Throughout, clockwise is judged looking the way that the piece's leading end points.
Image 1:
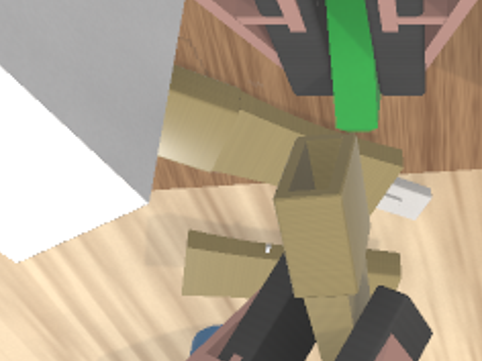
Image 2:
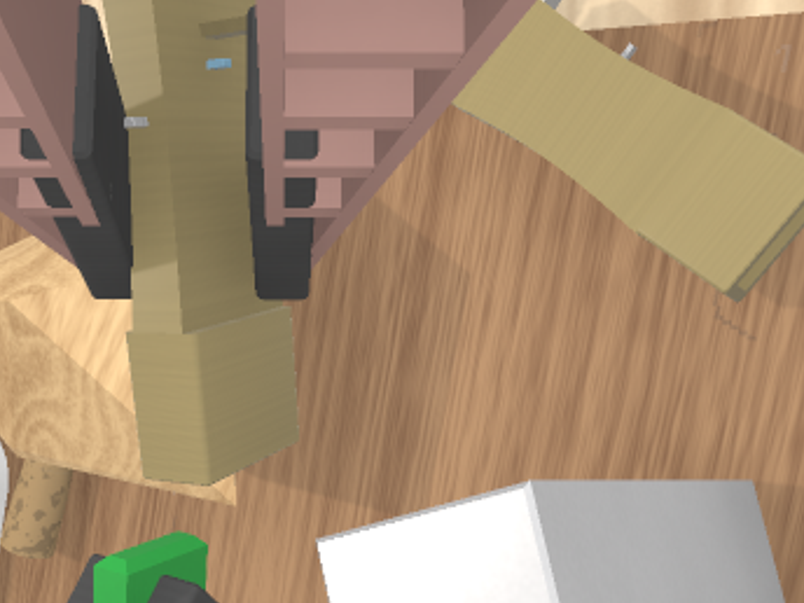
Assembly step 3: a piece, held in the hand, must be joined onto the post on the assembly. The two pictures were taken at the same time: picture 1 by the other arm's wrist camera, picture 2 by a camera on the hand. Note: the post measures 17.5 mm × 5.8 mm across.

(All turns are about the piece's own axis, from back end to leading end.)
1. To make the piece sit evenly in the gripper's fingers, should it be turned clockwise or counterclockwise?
Counterclockwise
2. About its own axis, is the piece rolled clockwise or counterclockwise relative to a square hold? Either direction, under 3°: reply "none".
Clockwise
